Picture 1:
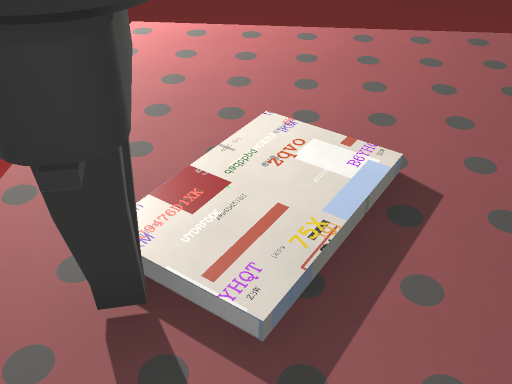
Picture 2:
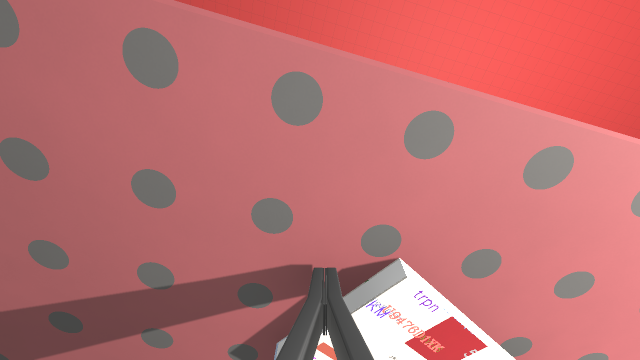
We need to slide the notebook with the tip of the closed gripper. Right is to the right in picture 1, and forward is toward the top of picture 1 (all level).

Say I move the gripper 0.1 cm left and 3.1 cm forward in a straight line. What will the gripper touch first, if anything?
The notebook
